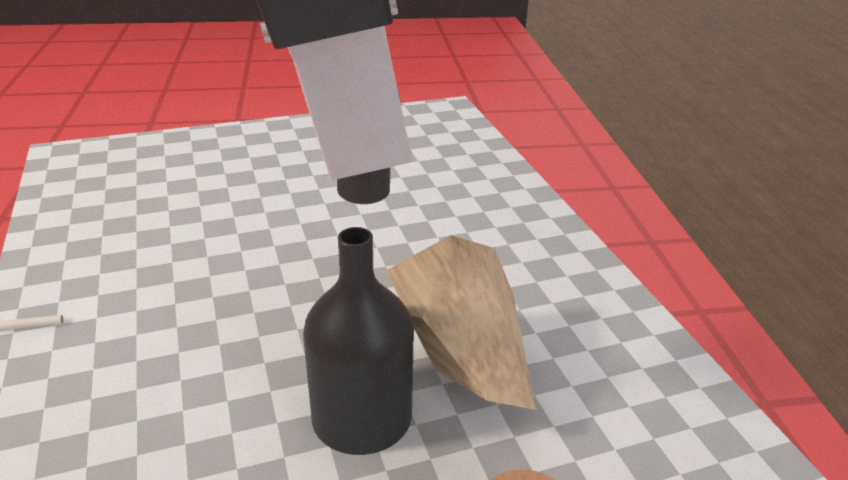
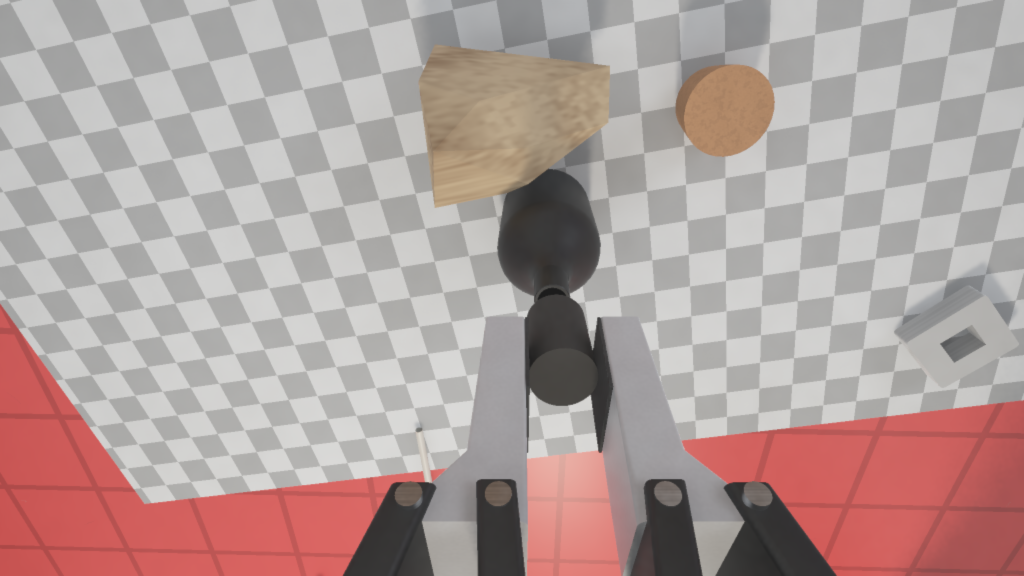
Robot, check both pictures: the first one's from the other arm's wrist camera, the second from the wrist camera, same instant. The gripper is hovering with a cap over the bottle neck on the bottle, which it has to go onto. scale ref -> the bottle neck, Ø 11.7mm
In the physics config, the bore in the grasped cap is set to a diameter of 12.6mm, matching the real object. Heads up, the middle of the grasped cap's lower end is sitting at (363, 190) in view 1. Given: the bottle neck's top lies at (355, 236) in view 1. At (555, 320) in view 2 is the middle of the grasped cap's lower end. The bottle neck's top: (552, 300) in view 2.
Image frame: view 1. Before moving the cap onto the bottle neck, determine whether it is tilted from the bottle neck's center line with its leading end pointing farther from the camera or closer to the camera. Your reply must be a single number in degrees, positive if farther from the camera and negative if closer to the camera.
1
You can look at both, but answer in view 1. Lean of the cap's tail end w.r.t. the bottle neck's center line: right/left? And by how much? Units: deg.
right, 1 degree
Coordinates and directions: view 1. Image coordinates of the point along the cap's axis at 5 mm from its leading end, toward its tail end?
(363, 176)
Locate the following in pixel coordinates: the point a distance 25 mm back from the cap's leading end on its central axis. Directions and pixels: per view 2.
(562, 370)
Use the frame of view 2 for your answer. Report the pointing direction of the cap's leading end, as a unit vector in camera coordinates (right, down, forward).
[0.00, -0.44, 0.90]
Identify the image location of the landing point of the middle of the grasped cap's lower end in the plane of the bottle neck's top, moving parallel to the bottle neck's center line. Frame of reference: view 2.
(553, 292)
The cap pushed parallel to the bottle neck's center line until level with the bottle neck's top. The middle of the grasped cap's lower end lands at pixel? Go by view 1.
(364, 235)
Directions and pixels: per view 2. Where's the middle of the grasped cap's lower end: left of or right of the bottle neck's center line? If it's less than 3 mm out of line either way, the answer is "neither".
neither
